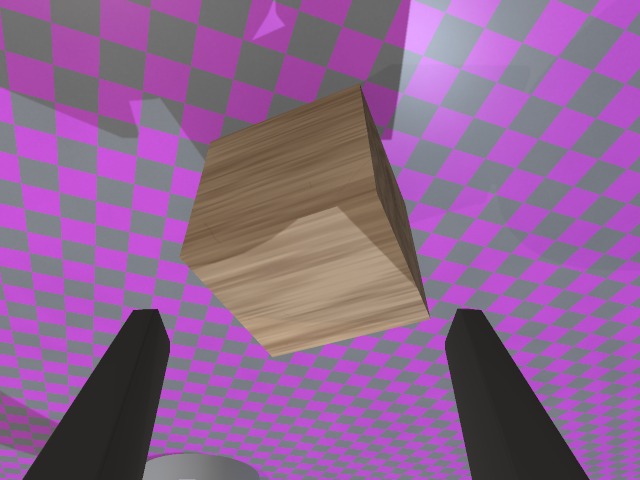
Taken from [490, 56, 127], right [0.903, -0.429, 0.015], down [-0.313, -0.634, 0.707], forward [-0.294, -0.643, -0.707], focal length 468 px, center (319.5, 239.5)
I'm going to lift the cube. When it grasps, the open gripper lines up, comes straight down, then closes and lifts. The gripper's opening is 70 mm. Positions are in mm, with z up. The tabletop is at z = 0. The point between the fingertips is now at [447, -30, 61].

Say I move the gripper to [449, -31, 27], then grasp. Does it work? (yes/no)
yes
